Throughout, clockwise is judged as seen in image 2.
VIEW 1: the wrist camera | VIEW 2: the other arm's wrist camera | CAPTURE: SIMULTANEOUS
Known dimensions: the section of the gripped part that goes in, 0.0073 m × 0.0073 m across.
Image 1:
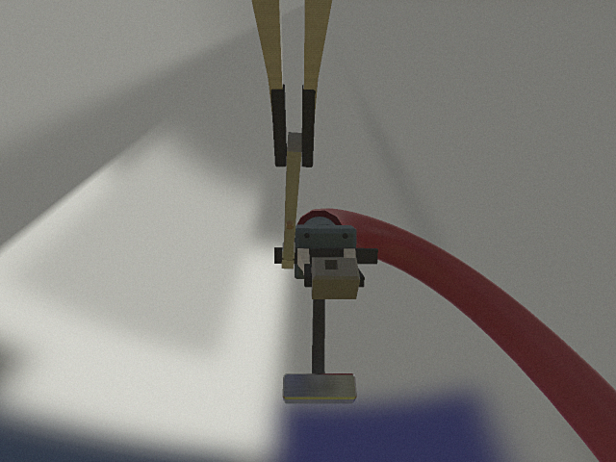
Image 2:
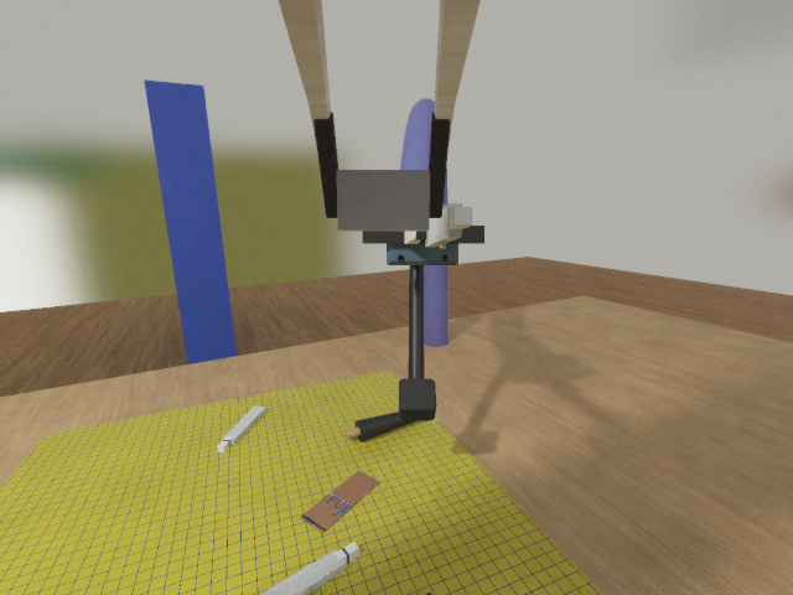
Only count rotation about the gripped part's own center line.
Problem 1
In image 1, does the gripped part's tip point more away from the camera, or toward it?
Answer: Away
